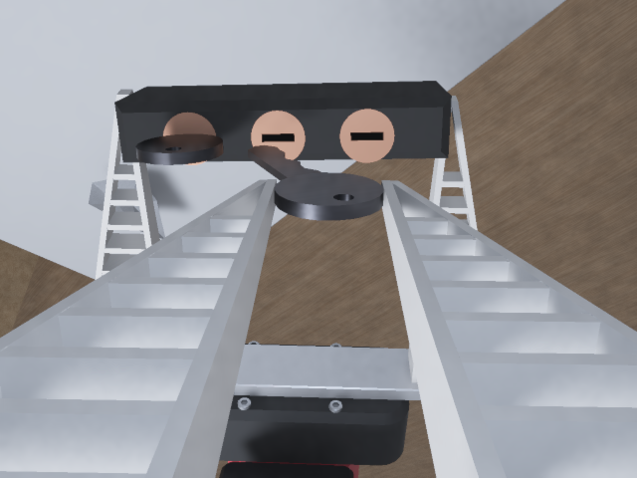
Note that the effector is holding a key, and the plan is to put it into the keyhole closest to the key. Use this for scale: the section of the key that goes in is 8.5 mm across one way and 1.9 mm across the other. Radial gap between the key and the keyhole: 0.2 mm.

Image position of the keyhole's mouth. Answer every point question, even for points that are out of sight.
[278, 137]

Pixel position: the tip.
[259, 149]

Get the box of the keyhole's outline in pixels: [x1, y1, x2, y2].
[261, 133, 294, 142]

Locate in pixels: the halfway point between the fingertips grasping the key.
[328, 190]

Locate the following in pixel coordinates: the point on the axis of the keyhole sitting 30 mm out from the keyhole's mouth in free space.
[265, 167]

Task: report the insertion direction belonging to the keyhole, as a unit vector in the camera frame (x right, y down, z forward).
[0.04, -0.37, 0.93]

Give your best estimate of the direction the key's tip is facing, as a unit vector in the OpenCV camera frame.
[-0.42, -0.35, 0.84]

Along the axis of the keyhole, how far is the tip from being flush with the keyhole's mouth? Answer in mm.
Hard to tell when looking along the axis: probably 0 to 14 mm. A look from the side would help.

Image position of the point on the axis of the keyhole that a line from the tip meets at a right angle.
[274, 147]

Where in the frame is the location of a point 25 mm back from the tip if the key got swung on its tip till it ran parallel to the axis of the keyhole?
[245, 176]

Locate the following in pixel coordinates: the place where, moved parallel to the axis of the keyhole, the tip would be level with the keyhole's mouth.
[264, 139]

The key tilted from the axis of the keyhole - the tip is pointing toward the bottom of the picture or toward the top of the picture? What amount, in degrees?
Up, 0.7°

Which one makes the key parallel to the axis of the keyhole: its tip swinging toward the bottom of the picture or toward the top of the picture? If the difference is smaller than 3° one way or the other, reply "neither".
neither

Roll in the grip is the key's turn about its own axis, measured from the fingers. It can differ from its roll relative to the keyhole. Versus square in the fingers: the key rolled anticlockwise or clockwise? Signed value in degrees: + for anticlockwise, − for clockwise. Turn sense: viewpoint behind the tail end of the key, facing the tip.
-0.2

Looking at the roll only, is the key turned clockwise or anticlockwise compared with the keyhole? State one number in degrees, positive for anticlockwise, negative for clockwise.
-1.6

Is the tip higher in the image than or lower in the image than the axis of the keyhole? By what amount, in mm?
Lower, 0.6 mm

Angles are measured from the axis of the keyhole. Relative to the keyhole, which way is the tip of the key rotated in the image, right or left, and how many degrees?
Left, 27.0 degrees

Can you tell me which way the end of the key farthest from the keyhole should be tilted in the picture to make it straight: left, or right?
Left

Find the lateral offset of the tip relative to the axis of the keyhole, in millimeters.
3.6 mm

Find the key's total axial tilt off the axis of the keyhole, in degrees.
27.0°
